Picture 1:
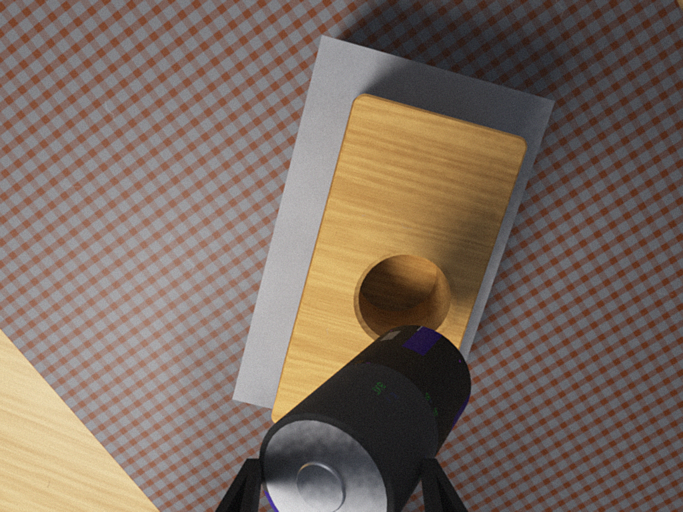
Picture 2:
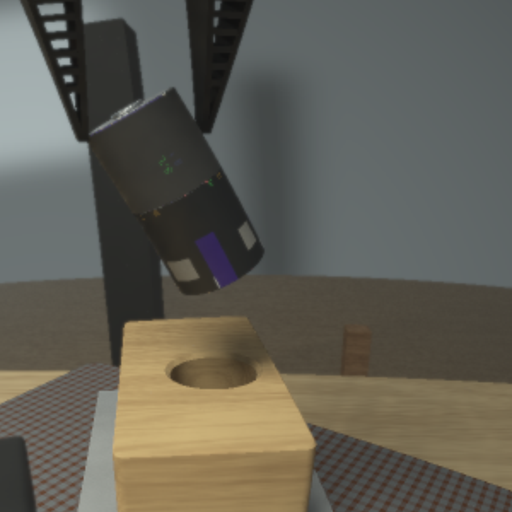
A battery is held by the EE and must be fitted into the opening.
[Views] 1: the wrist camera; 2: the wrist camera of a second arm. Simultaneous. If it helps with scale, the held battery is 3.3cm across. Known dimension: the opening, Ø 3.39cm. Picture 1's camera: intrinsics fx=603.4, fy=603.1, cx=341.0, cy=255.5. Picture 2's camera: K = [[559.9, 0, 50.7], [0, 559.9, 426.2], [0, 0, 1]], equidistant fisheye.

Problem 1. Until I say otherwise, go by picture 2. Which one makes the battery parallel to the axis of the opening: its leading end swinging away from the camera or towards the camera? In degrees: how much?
towards, 10 degrees

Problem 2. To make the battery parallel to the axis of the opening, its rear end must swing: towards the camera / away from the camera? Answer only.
away

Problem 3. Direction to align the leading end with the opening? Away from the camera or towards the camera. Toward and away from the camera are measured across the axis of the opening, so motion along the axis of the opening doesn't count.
away

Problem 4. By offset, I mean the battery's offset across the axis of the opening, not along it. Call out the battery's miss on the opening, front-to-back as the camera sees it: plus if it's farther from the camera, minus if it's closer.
-9.9 mm

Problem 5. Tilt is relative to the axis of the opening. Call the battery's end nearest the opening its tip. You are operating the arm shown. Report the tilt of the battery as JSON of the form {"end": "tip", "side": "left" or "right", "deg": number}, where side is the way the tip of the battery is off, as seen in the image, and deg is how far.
{"end": "tip", "side": "right", "deg": 24}

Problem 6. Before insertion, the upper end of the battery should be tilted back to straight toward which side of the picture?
Right
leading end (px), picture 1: (417,376)
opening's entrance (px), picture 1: (405,300)
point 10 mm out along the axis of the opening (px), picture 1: (408,309)
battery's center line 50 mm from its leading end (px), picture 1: (344,459)
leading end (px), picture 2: (221,268)
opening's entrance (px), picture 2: (213,368)
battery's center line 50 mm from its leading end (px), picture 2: (146,140)
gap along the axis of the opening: 0.0411 m
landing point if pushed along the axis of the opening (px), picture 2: (223,379)
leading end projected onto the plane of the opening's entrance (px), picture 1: (403,328)
